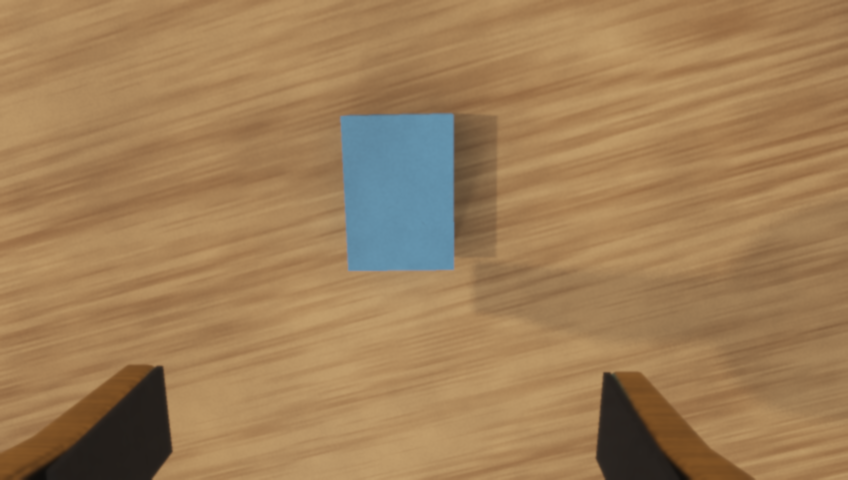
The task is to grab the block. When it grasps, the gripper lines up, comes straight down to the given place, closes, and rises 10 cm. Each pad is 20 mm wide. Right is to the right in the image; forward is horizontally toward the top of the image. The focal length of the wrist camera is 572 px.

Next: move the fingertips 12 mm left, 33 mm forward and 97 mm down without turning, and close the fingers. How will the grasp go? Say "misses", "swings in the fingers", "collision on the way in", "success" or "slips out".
success

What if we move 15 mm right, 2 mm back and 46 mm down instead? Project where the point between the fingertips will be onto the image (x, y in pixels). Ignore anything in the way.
(448, 330)

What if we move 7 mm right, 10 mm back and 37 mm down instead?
(422, 374)
